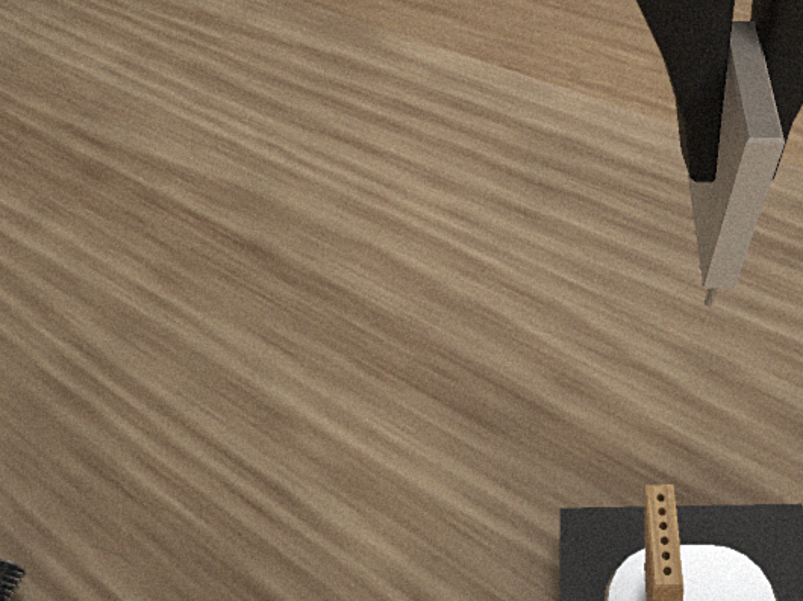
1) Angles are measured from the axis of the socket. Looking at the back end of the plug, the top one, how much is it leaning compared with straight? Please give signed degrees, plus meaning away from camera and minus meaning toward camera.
-8°
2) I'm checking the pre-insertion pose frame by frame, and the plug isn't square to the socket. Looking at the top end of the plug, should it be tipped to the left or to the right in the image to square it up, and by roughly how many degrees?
To the left, about 6°
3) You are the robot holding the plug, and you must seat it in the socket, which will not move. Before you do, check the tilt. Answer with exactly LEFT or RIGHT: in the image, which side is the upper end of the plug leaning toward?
RIGHT
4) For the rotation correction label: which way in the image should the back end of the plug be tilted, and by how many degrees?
Left, 6°
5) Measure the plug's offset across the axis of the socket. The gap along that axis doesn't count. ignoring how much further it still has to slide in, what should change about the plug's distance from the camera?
make it closer
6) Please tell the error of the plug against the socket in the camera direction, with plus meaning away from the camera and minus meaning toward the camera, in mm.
+5.1 mm
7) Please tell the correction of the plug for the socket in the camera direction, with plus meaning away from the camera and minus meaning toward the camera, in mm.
-5.1 mm
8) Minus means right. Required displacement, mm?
3.2 mm
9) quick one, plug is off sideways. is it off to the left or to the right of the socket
to the right
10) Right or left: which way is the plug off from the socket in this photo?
It's off to the right.
